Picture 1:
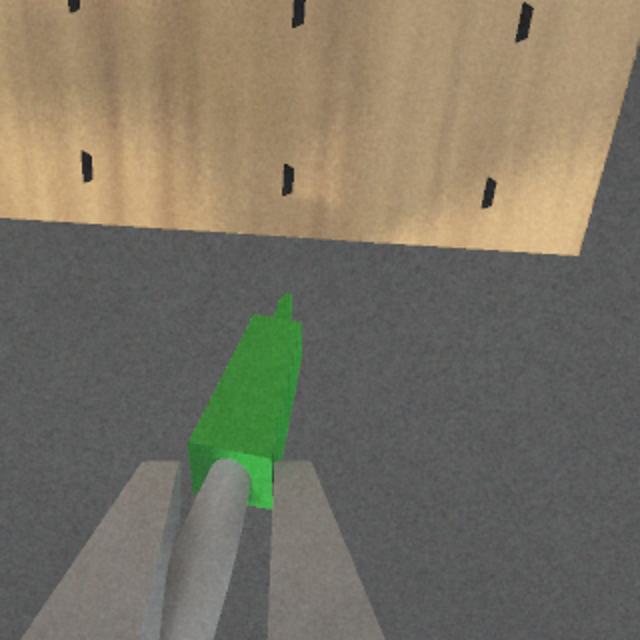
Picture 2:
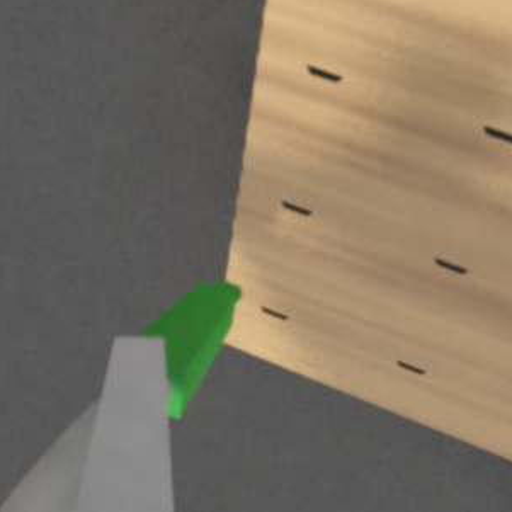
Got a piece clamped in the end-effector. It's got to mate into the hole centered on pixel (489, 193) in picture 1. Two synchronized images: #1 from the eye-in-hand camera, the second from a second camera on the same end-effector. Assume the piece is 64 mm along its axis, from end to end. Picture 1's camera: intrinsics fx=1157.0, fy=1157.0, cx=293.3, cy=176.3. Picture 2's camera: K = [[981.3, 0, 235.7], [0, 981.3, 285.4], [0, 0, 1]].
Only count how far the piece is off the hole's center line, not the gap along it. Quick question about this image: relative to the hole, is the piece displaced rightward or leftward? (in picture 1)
It's displaced leftward.
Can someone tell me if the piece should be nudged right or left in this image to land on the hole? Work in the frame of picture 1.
It should be nudged right.
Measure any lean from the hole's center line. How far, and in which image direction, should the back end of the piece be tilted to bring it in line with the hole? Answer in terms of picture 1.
11° to the right
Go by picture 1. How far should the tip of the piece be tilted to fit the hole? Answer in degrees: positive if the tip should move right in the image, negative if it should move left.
-11°
